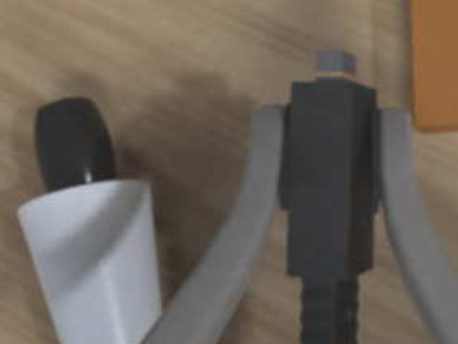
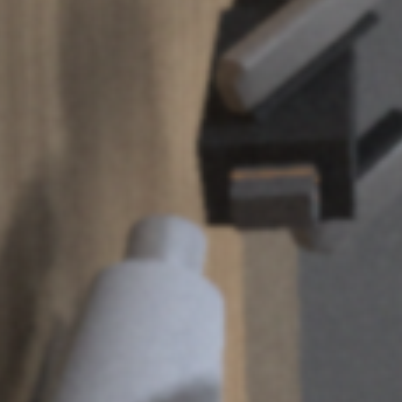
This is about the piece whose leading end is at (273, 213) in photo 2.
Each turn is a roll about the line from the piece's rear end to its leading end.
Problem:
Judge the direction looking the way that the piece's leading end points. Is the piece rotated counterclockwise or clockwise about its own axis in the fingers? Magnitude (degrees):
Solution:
17° counterclockwise

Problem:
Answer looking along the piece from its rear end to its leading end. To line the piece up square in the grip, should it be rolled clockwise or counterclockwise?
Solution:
clockwise

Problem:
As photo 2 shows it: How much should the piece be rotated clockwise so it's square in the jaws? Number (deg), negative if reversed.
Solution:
-17

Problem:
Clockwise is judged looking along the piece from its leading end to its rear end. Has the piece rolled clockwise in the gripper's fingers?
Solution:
yes
